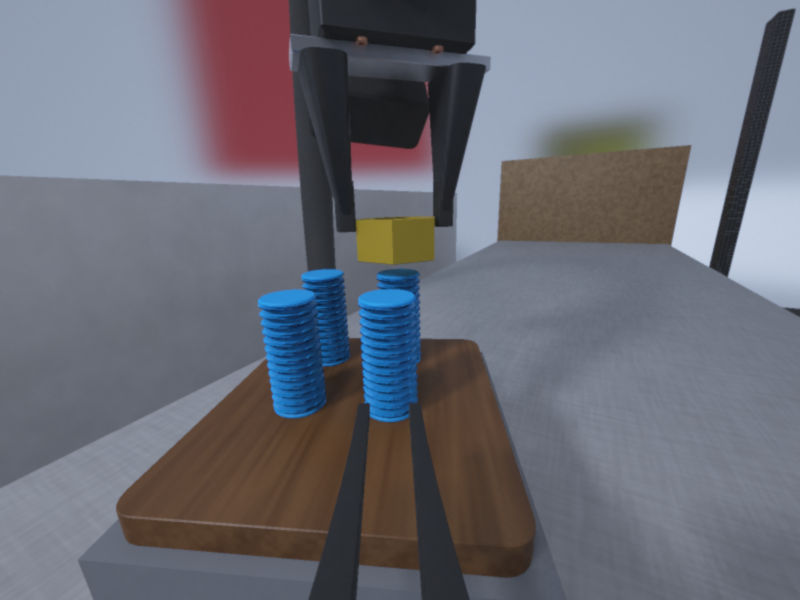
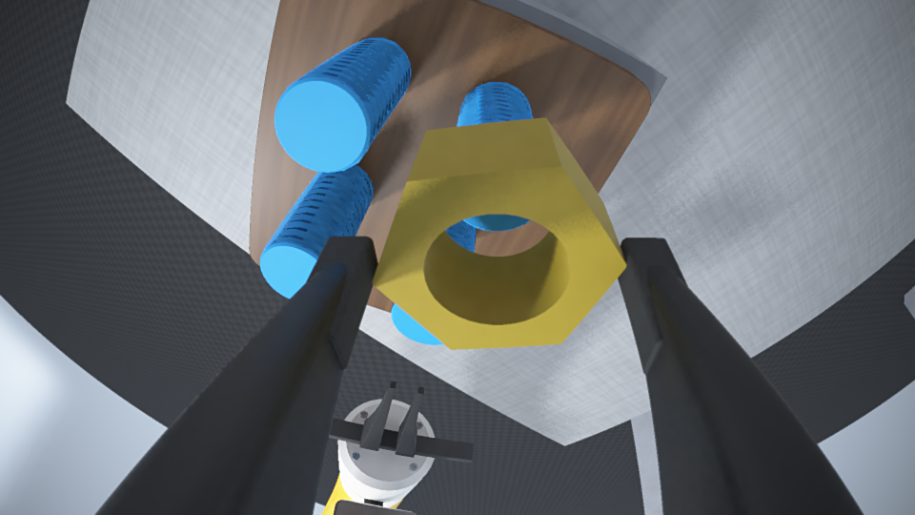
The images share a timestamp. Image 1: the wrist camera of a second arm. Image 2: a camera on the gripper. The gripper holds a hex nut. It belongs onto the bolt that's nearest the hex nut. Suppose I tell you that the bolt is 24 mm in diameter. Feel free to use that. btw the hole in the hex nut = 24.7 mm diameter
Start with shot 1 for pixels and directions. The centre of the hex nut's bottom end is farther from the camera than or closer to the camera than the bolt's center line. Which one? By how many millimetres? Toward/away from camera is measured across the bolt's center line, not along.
0 mm

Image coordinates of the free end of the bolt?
(398, 272)

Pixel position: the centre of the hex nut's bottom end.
(397, 257)

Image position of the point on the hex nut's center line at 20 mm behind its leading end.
(396, 218)

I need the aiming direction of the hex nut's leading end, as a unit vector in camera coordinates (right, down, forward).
[0.03, 0.96, 0.28]

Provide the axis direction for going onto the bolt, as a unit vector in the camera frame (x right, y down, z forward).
[0.03, 0.96, 0.28]

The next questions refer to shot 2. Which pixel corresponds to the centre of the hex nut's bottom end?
(497, 210)

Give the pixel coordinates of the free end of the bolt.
(496, 191)

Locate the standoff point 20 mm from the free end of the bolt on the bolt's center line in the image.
(496, 245)

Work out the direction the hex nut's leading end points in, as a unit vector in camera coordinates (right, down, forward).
[0.10, -0.62, 0.78]

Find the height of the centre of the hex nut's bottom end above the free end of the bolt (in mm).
8 mm

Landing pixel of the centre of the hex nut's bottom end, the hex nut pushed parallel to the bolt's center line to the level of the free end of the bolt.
(497, 190)

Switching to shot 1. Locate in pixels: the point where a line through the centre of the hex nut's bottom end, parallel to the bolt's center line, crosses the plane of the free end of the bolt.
(398, 272)
